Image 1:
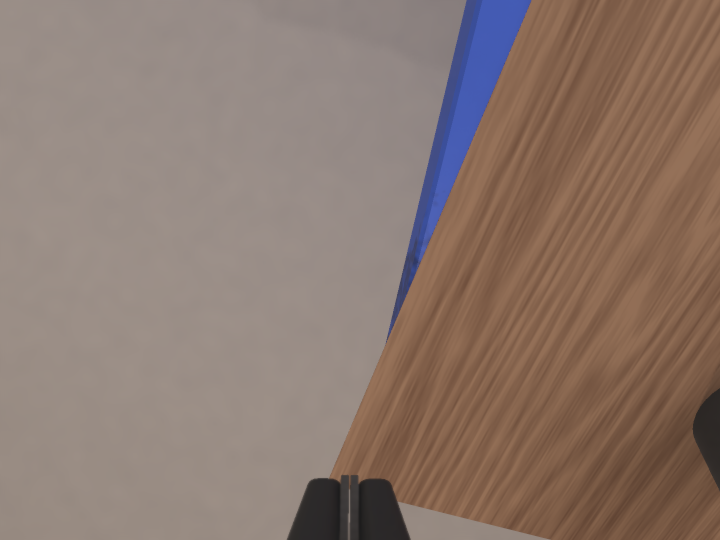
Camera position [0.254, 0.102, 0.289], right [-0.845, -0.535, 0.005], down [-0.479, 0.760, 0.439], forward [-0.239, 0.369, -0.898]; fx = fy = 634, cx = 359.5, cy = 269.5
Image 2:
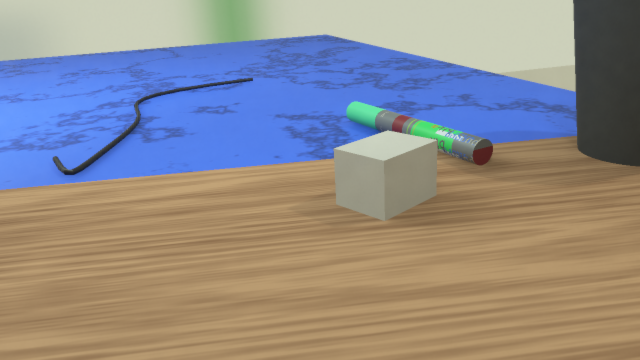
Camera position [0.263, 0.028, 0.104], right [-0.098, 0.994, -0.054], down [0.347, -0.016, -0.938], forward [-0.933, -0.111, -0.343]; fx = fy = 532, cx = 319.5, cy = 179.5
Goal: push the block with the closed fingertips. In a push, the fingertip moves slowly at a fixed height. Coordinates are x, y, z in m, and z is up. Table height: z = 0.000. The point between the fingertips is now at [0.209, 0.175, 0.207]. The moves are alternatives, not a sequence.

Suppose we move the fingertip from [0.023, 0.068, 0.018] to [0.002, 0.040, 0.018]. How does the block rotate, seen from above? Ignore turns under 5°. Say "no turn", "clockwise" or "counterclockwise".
counterclockwise

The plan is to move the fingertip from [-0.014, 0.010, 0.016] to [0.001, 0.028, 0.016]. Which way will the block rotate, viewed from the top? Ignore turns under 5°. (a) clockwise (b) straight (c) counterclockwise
a

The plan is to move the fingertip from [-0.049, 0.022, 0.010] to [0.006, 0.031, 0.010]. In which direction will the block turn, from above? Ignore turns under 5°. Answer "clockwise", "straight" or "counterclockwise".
clockwise

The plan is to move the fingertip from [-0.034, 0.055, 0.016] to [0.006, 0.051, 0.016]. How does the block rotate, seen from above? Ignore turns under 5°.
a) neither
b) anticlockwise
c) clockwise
c

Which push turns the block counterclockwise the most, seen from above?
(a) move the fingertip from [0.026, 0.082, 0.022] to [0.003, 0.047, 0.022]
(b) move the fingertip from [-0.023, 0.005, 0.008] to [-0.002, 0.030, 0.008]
(a)

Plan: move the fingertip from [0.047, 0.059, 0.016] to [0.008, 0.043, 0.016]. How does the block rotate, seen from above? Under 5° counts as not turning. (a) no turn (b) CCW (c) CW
b

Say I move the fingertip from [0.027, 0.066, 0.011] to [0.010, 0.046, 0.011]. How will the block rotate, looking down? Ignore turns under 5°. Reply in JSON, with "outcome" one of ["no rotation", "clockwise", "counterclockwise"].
{"outcome": "counterclockwise"}

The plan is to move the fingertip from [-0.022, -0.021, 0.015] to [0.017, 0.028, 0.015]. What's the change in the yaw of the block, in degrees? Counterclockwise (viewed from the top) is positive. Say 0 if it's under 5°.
36

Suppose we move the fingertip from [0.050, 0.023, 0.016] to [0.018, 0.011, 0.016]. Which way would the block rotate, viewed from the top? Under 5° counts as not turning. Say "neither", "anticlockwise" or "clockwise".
clockwise

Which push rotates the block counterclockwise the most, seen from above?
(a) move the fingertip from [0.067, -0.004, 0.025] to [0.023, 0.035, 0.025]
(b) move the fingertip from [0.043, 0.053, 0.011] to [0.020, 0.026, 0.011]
(a)
